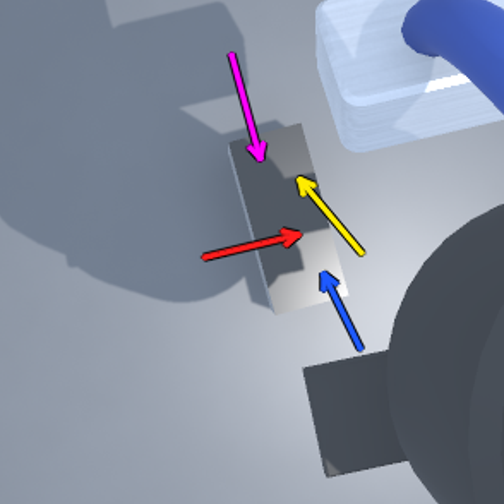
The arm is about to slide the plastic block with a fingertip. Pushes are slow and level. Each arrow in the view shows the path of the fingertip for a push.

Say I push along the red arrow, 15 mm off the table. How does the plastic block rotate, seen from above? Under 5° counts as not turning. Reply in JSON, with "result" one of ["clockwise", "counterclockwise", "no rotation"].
{"result": "counterclockwise"}
